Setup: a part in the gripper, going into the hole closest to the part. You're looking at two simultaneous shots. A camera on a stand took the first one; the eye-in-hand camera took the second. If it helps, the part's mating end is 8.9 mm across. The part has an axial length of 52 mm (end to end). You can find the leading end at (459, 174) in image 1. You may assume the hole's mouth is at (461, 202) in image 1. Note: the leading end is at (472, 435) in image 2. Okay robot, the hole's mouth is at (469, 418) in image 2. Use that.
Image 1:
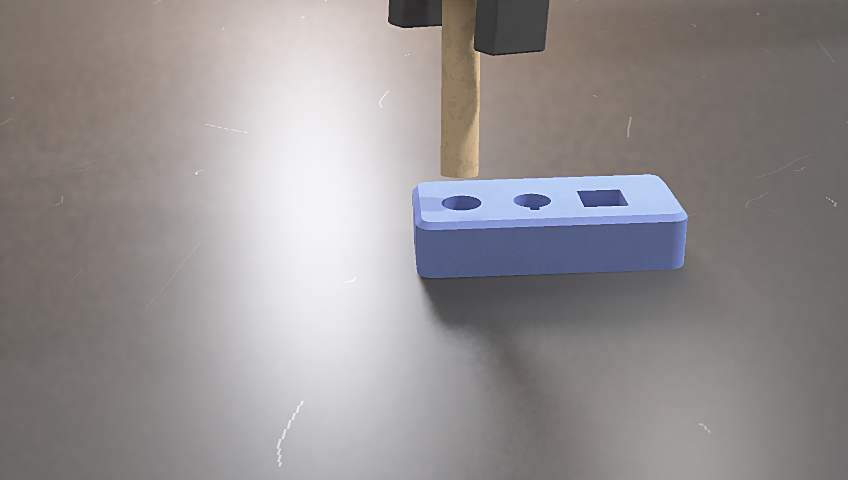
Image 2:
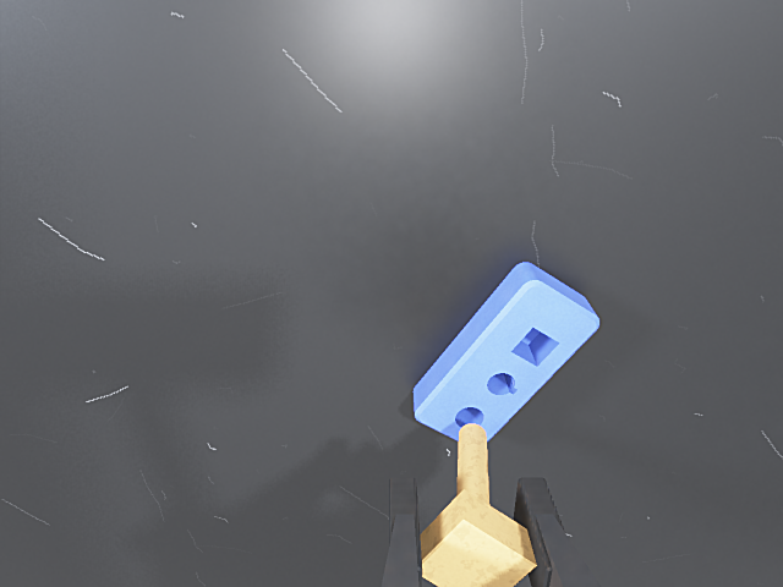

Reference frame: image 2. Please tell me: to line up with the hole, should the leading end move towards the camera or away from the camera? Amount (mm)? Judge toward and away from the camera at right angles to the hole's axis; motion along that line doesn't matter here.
towards, 0.6 mm
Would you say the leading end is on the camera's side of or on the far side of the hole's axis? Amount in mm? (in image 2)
far side, 0.6 mm
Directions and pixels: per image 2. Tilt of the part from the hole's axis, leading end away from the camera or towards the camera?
away
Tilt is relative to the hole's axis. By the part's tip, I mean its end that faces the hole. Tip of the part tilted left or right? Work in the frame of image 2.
Right
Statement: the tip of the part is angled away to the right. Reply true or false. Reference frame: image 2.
true
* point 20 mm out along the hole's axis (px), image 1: (461, 122)
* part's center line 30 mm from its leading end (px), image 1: (460, 45)
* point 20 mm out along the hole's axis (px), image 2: (478, 463)
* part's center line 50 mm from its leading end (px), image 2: (473, 562)
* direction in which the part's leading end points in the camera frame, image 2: [0.14, -0.36, 0.92]
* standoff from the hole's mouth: 7.3 mm
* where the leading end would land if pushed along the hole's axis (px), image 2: (469, 419)
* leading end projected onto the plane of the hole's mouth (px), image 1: (459, 203)
